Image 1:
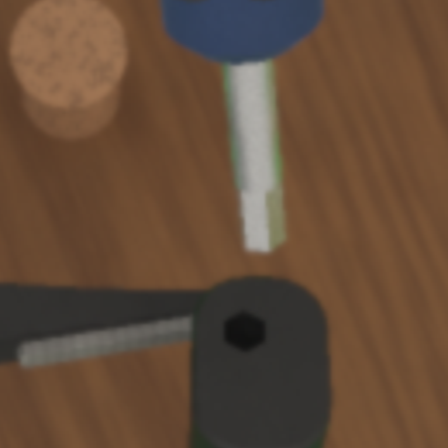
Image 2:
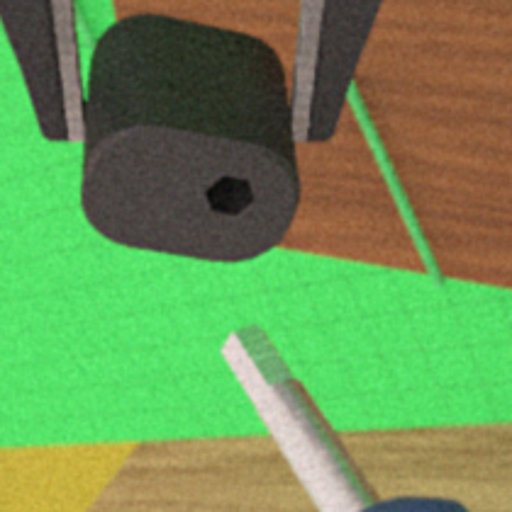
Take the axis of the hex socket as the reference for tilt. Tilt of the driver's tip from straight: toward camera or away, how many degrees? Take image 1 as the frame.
Toward, 20°
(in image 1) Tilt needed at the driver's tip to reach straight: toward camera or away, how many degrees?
Away, 20°
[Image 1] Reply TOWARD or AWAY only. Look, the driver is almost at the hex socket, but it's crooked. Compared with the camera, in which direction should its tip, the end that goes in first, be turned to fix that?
AWAY
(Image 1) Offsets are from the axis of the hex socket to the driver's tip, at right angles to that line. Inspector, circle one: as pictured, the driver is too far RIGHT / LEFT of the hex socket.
Right
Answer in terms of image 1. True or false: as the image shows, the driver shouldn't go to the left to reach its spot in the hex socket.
False
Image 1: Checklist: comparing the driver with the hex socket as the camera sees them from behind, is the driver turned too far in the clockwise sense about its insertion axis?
No
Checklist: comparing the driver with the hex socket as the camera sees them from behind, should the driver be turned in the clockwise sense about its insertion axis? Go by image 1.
Yes
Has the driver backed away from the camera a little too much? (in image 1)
Yes
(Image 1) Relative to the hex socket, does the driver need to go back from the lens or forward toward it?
Forward toward the lens, 0.9 mm.
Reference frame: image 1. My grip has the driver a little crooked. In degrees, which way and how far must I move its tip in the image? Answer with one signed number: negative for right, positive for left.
9°
